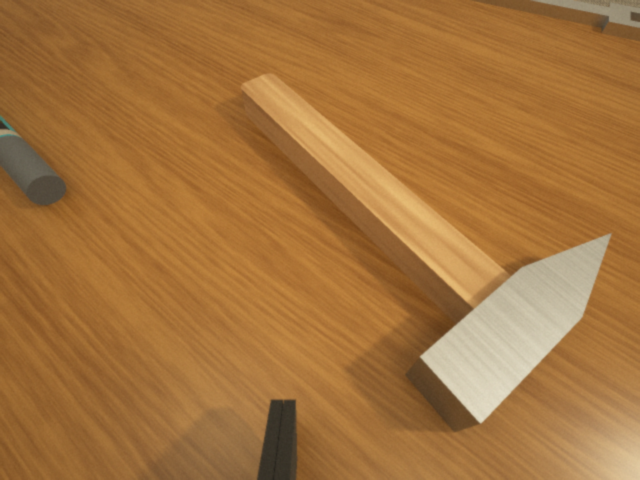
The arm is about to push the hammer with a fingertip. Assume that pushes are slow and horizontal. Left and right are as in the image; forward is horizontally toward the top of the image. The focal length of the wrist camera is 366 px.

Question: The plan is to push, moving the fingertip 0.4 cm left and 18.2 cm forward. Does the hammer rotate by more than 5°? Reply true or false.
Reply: true

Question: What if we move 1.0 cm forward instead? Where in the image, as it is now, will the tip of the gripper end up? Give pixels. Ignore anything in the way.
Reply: (286, 392)

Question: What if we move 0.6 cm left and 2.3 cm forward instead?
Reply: (269, 354)
